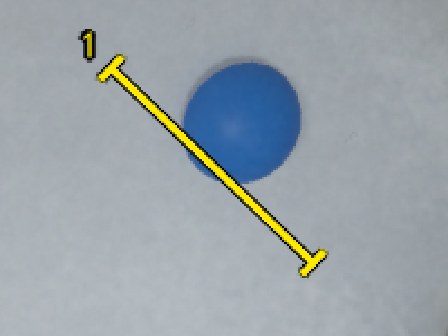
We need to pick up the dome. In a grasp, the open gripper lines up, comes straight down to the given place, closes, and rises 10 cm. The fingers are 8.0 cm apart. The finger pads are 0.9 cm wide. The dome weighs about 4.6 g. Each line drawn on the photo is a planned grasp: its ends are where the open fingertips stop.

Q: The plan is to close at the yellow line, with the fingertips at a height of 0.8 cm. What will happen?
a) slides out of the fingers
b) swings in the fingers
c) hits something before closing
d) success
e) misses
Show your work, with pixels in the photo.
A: Open fingertips: (111, 68) and (313, 262)
Way in: clear.
The fingers overlap it by 0.6 cm from their tips.
They meet a corner or a slope.
That's too steep for friction to hold.
Answer: a
